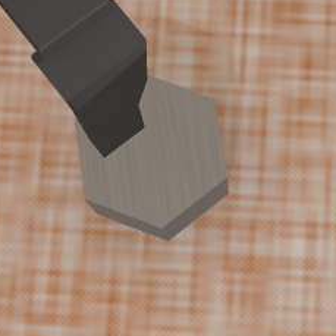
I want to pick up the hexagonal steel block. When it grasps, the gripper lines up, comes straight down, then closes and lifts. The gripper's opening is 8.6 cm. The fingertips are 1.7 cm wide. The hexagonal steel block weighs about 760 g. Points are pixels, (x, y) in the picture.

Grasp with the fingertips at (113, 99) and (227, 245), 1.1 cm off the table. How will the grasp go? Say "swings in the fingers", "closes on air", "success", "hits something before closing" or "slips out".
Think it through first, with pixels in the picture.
Way in: clear.
The fingers overlap it by 1.9 cm from their tips.
Width at the pads: 6.1 cm
Once gripped, the pads press on it head-on.
Weight: about 760 g
Center of mass: (154, 158), 0.3 cm horizontally from the middle of where it's gripped
The pads can hold that.
Answer: success
